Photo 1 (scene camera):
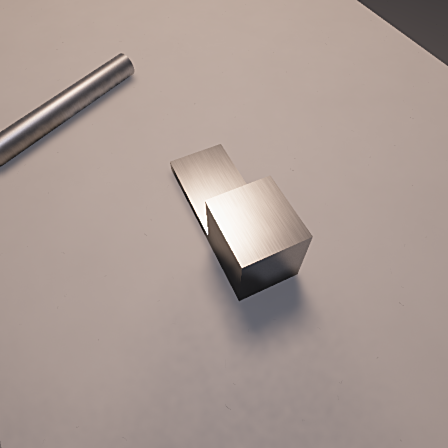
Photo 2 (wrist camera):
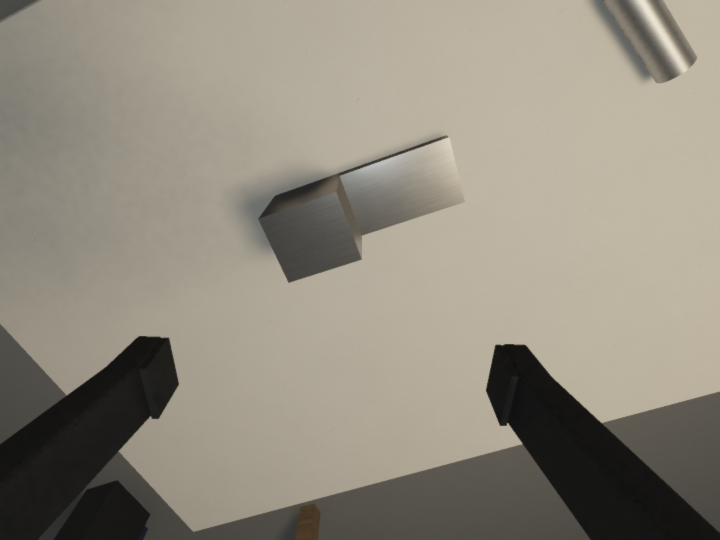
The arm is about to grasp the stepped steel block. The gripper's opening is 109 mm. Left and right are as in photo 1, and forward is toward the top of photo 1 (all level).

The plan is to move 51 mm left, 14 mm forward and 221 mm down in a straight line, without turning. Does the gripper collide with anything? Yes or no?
No
